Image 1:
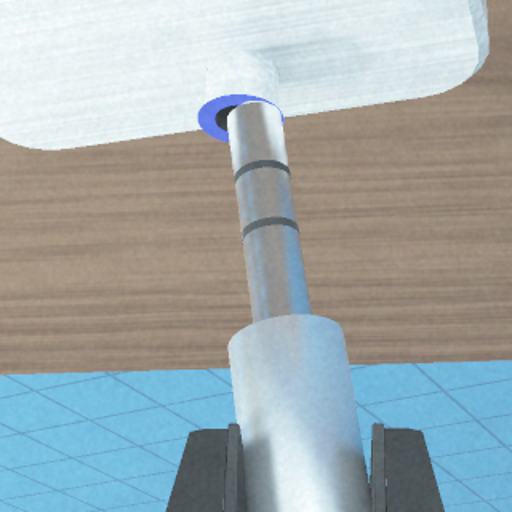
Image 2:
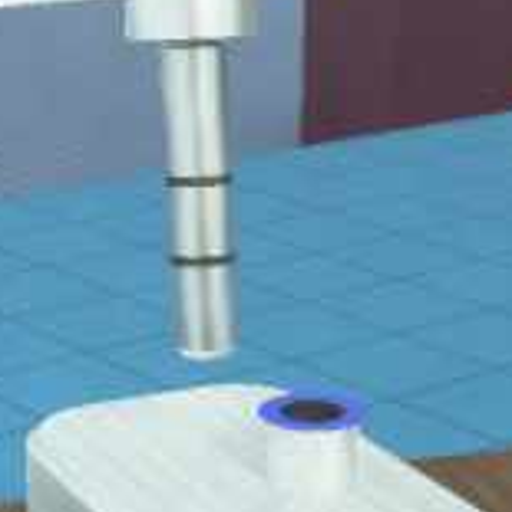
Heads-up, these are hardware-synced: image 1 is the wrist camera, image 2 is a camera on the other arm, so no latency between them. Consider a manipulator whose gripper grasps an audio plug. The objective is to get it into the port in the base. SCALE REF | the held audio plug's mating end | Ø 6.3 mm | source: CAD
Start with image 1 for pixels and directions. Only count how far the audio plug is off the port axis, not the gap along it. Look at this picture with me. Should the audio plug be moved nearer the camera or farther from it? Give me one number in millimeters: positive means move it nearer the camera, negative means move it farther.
-10.4 mm
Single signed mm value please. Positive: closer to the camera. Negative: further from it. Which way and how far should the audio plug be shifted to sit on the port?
-10.4
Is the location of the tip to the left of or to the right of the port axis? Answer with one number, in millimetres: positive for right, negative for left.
+1.4
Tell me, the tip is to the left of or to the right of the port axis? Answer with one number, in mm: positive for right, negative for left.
+1.4
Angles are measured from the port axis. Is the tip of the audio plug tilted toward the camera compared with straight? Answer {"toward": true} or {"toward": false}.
{"toward": false}
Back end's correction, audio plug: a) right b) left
b
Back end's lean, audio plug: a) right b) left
a
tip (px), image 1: (252,111)
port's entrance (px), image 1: (240,119)
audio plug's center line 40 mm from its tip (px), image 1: (298,430)
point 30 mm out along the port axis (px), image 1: (232,335)
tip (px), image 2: (207,354)
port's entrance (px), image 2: (312,411)
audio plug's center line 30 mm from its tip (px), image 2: (192,37)
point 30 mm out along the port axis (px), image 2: (321,107)
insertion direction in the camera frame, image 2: [-0.01, 0.90, 0.43]
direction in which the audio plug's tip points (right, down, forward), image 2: [0.04, 0.95, 0.30]
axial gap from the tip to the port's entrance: 5.9 mm
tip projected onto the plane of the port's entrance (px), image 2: (207,411)
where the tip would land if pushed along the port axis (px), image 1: (254,71)
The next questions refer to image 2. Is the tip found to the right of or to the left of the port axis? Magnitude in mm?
left, 10.5 mm
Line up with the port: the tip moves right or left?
right
